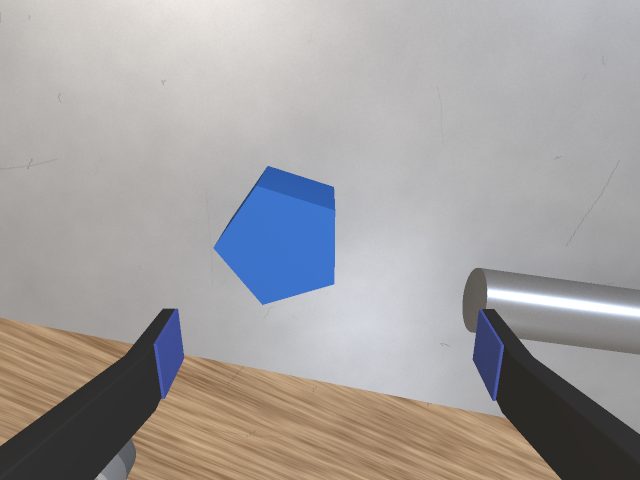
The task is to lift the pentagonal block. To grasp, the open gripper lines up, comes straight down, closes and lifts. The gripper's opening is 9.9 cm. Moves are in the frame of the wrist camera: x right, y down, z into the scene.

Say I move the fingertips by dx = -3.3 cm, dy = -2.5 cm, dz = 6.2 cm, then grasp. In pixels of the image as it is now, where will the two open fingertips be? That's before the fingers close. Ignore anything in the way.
(149, 253) and (360, 254)

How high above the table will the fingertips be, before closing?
1.7 cm

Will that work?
Yes.

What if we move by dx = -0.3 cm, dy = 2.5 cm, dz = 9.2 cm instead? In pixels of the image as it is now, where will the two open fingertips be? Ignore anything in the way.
(225, 347) and (412, 347)

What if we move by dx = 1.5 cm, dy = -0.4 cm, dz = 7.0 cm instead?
(255, 295) and (459, 296)

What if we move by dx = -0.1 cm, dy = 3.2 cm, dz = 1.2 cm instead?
(188, 416) and (461, 418)

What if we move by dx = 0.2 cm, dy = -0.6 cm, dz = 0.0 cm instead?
(186, 317) and (481, 318)

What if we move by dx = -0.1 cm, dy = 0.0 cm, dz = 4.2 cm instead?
(208, 314) and (441, 314)

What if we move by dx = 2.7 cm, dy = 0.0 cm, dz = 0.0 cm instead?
(261, 333) and (556, 334)

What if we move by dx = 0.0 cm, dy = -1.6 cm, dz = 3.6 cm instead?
(205, 278) and (445, 278)

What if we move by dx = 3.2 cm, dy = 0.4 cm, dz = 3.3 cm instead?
(283, 327) and (527, 328)
